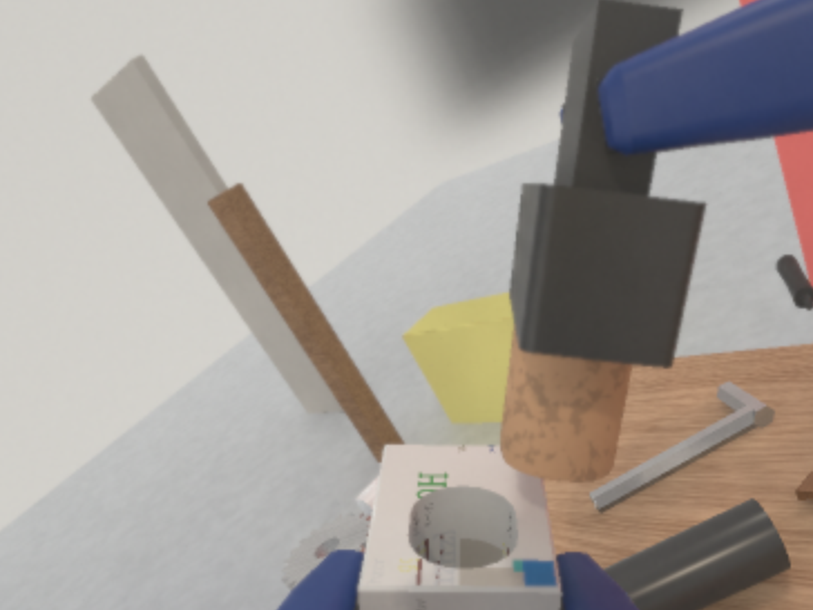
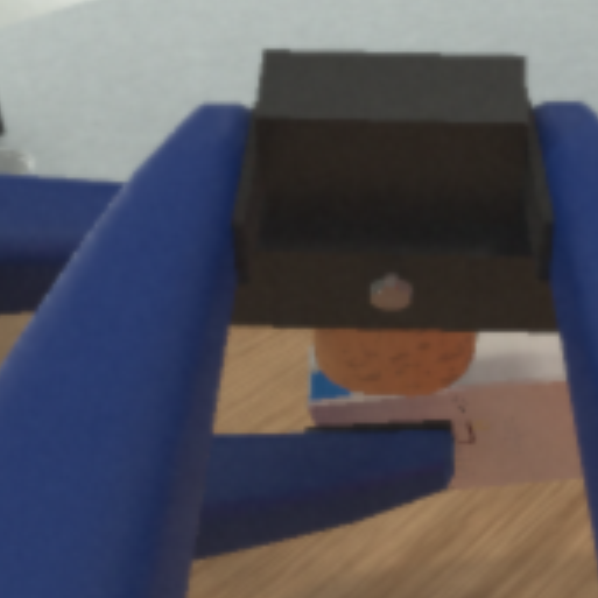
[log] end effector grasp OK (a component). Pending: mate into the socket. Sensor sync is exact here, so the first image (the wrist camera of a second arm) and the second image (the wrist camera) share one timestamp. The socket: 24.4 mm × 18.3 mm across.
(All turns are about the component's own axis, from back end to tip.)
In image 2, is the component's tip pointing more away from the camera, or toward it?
away

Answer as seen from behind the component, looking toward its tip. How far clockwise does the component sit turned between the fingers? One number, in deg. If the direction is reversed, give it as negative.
+2
